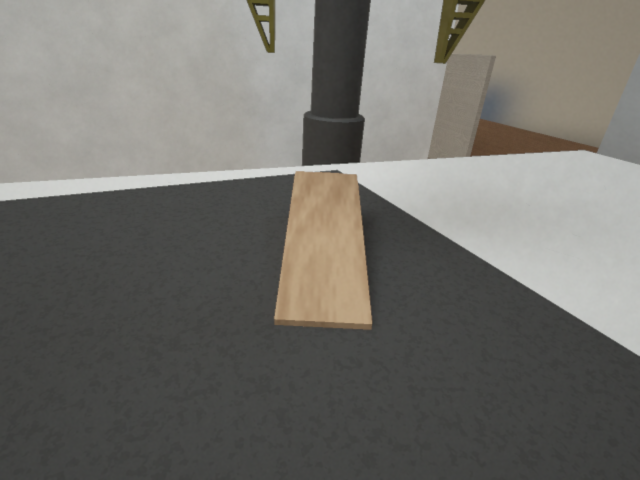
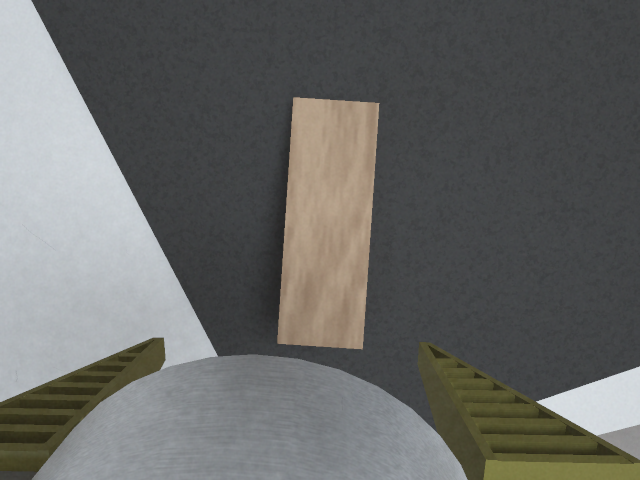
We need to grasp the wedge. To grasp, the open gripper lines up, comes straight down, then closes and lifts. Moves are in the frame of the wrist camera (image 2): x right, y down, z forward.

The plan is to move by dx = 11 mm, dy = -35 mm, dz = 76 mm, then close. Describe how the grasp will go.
It's held firmly, and lifts cleanly.

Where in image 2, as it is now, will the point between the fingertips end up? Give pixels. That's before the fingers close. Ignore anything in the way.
(324, 238)

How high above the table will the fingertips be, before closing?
16 mm
